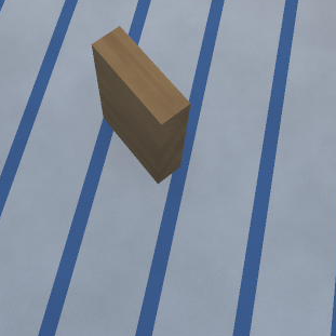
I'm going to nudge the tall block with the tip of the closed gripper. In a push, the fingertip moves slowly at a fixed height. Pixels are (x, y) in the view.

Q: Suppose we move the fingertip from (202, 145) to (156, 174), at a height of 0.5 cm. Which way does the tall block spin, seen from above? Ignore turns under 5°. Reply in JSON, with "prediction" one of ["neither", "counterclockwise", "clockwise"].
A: {"prediction": "clockwise"}
